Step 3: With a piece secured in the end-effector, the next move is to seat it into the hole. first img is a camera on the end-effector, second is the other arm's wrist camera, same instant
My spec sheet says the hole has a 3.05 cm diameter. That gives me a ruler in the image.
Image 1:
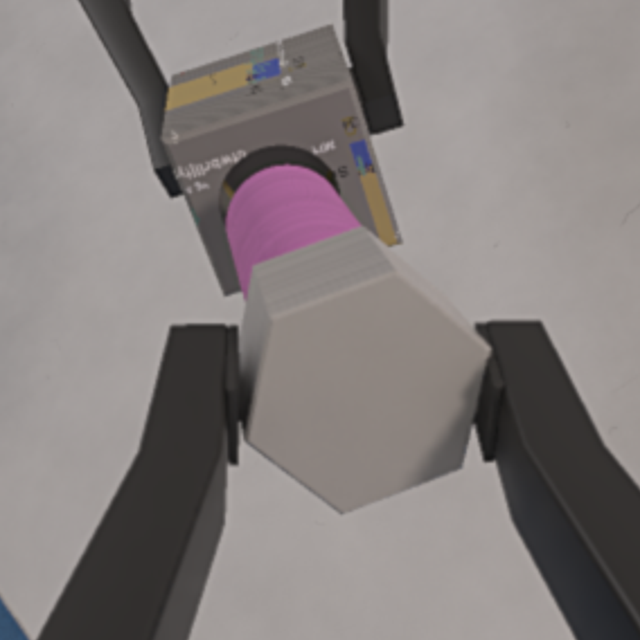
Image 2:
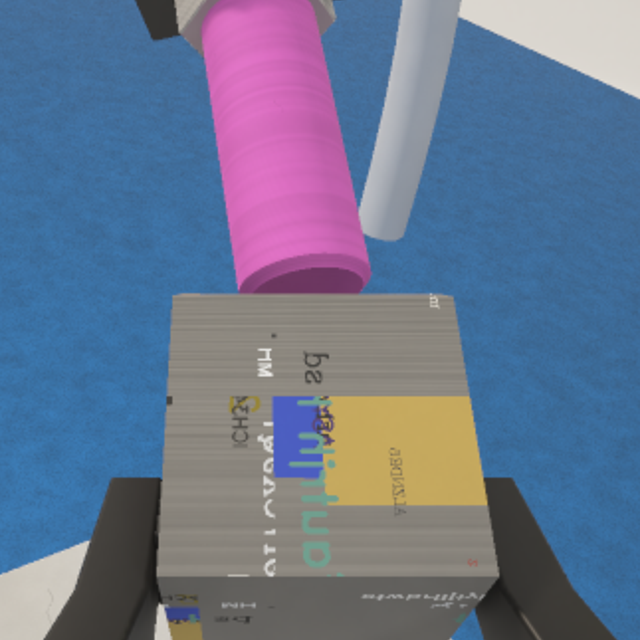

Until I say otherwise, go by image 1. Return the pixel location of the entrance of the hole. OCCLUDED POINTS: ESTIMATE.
(279, 201)
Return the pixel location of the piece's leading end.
(284, 220)
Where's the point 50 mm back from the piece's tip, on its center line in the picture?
(318, 292)
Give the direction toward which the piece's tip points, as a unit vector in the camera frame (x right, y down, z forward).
[-0.12, -0.17, 0.98]
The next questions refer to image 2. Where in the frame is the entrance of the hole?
(313, 361)
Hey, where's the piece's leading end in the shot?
(306, 293)
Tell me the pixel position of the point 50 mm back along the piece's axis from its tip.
(270, 96)
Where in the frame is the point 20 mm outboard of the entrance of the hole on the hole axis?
(309, 278)
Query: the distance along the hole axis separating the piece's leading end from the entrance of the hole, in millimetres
15 mm
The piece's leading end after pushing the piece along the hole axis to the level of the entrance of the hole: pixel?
(309, 356)
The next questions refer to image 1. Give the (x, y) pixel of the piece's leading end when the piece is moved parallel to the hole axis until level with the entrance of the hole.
(281, 193)
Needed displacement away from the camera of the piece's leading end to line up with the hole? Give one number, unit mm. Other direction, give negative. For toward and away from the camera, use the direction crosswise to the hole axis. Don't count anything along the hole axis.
2
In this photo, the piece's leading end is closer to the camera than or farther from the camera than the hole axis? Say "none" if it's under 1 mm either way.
closer
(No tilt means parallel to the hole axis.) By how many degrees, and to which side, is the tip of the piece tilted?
5.5° to the left
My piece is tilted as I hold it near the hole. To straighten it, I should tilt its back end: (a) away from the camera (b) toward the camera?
a
